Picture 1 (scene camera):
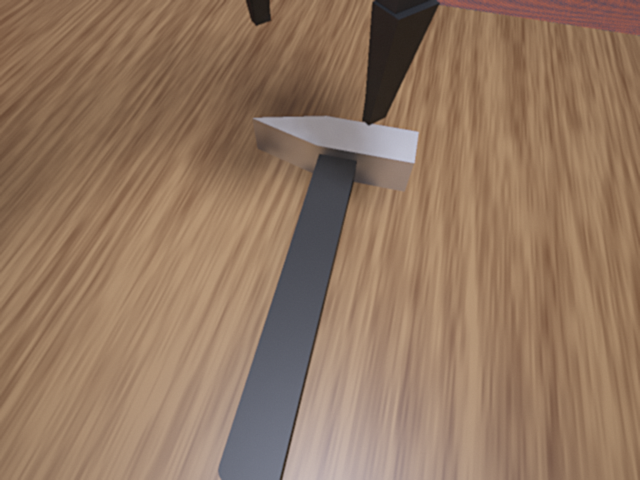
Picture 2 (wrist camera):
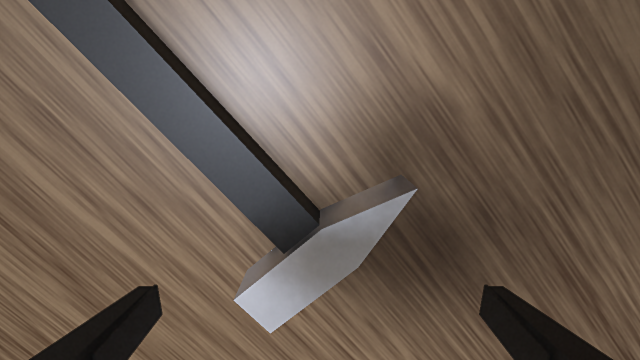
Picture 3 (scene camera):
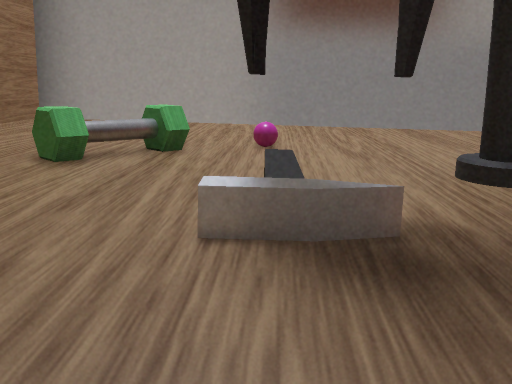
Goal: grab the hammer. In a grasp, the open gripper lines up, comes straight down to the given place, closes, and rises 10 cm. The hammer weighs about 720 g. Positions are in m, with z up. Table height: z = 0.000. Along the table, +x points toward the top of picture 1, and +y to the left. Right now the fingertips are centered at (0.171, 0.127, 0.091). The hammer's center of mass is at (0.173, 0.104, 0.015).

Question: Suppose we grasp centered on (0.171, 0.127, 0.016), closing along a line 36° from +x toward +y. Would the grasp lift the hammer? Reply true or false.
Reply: false

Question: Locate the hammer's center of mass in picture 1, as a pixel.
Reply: (343, 162)
